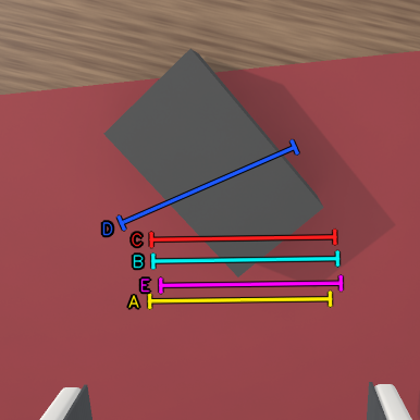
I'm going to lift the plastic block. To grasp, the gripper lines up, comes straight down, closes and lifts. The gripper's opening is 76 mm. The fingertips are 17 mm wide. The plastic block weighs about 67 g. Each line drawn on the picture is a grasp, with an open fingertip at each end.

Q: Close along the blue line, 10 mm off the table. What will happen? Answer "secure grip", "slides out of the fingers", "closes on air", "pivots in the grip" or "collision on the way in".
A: secure grip
